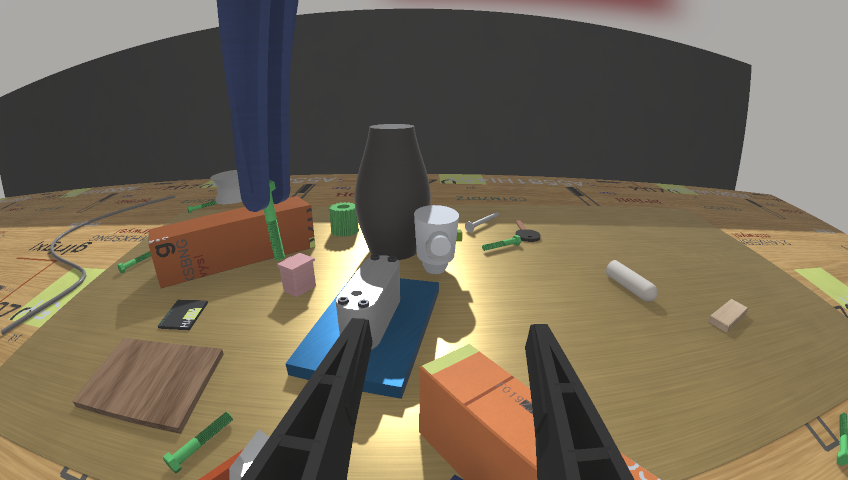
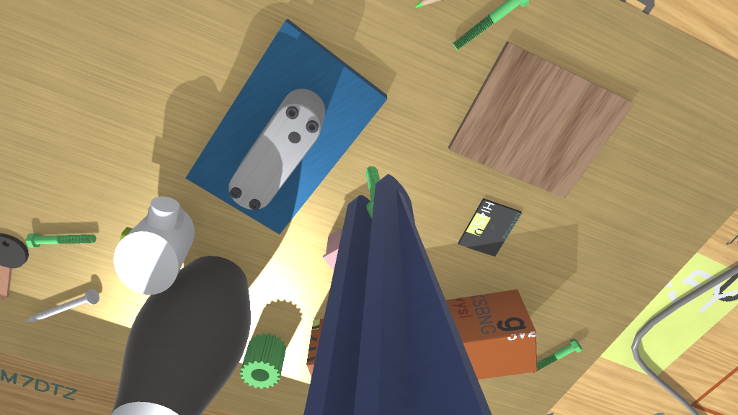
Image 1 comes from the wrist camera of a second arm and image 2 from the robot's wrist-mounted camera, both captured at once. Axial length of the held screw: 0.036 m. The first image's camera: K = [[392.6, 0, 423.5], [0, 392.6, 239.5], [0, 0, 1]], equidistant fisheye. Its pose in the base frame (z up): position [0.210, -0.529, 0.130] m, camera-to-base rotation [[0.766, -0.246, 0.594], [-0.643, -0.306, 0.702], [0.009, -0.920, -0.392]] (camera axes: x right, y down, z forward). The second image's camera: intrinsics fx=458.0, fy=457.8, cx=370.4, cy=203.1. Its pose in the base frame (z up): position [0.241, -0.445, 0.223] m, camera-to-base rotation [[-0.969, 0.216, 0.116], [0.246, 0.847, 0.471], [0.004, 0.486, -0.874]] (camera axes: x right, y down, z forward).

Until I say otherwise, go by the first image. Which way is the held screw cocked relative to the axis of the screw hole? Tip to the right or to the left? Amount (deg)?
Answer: right, 4 degrees

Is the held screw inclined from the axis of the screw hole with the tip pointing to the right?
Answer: yes

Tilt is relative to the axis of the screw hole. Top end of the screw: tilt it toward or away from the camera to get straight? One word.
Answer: away

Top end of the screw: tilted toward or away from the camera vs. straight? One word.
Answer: toward
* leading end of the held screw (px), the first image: (279, 257)
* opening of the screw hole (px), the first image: (356, 293)
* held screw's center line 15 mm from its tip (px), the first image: (273, 228)
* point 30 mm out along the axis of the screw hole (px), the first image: (352, 236)
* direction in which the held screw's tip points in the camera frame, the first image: [0.03, 0.88, 0.48]
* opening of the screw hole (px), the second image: (294, 137)
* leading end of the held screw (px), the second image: (371, 171)
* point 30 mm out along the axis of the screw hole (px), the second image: (283, 165)
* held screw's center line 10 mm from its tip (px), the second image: (373, 181)
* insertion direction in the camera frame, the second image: [0.00, -0.49, 0.87]
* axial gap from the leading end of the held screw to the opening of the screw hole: 23.2 mm
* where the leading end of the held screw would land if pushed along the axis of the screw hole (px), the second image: (371, 149)
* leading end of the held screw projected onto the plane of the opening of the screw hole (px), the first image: (287, 301)
